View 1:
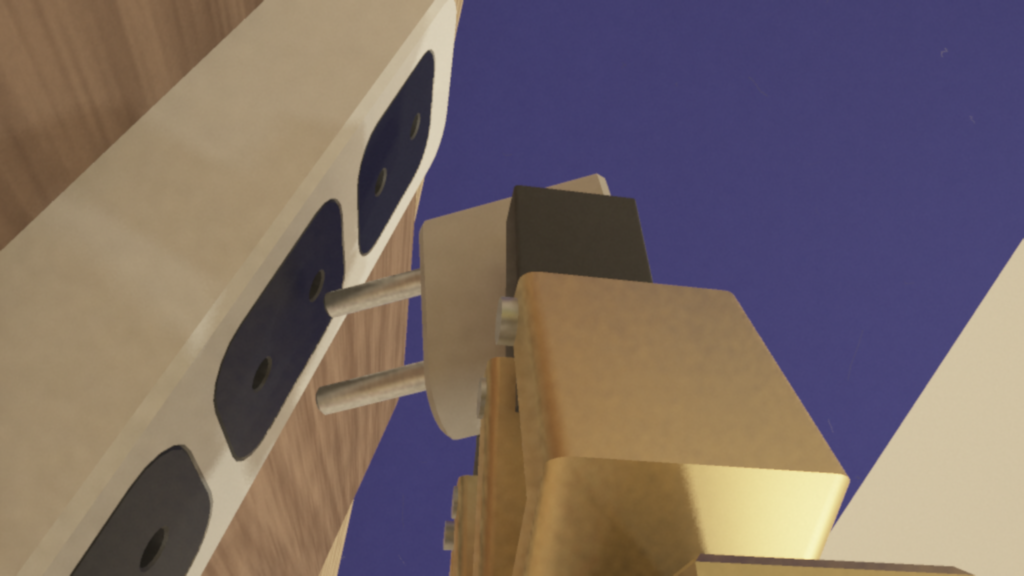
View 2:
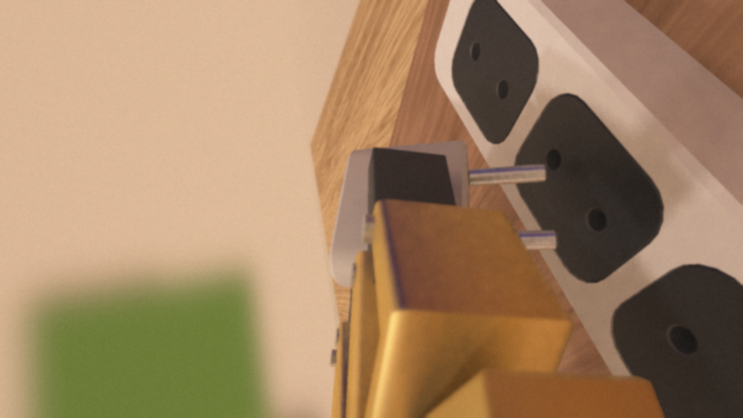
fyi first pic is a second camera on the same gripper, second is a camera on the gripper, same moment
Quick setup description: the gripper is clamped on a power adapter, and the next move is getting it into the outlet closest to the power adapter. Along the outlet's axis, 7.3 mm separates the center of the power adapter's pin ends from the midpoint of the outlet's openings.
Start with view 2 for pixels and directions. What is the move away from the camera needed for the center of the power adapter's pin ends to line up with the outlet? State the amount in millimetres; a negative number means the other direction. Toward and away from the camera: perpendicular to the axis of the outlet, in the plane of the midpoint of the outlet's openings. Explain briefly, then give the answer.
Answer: View 2: tip at [551, 204], outlet at [572, 188]
View 1: tip at [324, 350], outlet at [290, 327]
Let g be the gap along the axis, d the offset away from view 2's camera, and s the offset downward in view 2
s ≈ 2.9 mm
In view 2 it looks 5.0 mm out along the axis: 0.73 g + 0.68 d - 0.01 s = 5.0
In view 1 it looks 6.1 mm out along the axis: 0.95 g - 0.15 d - 0.28 s = 6.1
Solving: g = 7.2 mm, d = -0.4 mm
Answer: 0.4
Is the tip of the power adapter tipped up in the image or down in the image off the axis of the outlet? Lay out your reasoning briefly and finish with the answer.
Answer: Tip at [551, 204]
50 mm back along its center line: [347, 213]
If it were straight, that would be at [342, 236]
The difference has a component of 22.0 px up in the image
At about 4.32 px/mm, that's 22.0 / 4.32 = 5.1 mm
Its back end leans asin(5.1 / 50) = 6° that way, so its tip points down in the image
Answer: Down
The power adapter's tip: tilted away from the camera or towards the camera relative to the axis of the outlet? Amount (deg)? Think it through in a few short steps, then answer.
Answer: If it were straight, the power adapter would be seen about 50° from end-on
It's seen about 82° from end-on
Its back end leans 82 - 50 = 32° away from the camera, so its tip points towards the camera
Answer: Towards, 32°
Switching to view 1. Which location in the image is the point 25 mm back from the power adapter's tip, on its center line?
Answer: [472, 313]
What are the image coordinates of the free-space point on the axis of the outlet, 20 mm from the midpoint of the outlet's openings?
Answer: [404, 366]
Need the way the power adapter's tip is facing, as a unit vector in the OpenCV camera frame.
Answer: [-0.96, 0.25, 0.12]
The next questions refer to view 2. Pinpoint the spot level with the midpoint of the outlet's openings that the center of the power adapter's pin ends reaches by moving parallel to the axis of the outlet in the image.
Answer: [576, 200]
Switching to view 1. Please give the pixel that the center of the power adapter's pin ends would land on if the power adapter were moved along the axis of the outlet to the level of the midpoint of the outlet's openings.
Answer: [282, 336]
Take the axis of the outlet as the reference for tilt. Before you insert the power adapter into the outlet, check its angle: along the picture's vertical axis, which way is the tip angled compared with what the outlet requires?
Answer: Down
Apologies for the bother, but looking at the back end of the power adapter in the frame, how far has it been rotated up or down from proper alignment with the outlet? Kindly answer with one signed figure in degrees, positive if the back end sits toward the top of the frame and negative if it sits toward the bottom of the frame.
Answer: +31°
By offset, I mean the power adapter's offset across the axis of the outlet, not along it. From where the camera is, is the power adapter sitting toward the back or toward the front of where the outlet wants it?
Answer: front
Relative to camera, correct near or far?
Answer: Far
